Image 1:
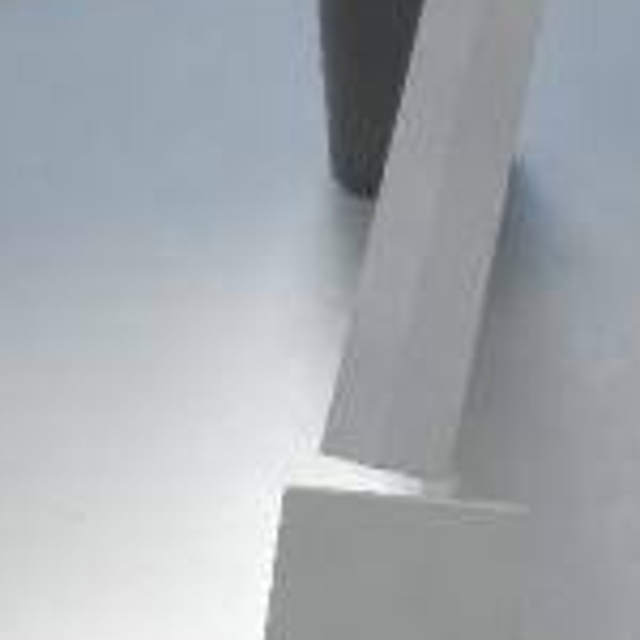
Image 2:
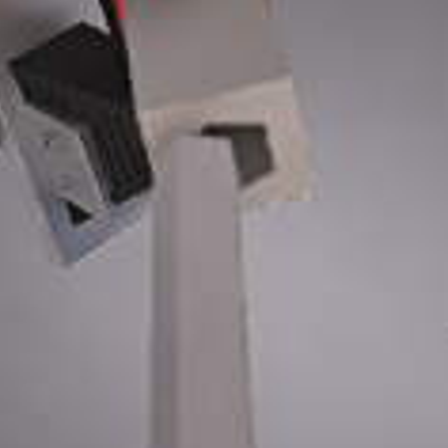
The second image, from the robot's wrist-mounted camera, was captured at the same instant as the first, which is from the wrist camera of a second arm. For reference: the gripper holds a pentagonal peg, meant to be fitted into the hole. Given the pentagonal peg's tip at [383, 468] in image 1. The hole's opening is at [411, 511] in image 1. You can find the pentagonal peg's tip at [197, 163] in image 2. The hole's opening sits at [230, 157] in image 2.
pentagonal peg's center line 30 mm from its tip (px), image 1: [473, 62]
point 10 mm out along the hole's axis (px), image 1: [425, 370]
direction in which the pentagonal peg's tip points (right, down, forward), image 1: [-0.21, 0.93, -0.29]
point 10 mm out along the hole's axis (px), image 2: [244, 218]
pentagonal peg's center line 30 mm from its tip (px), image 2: [204, 422]
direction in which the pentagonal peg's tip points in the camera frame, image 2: [-0.08, -0.59, 0.81]
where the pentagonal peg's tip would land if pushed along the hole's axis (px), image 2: [195, 150]
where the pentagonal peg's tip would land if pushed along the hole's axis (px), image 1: [380, 501]
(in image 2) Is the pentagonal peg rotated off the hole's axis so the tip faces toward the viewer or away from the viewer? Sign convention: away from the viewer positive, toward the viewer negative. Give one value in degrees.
-7
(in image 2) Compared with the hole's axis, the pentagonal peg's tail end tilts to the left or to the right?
left
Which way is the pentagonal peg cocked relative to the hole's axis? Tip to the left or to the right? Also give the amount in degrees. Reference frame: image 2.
right, 7 degrees
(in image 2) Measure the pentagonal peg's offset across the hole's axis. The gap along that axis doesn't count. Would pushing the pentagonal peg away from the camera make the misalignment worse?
No
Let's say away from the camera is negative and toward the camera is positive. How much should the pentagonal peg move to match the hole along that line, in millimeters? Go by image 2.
-2 mm
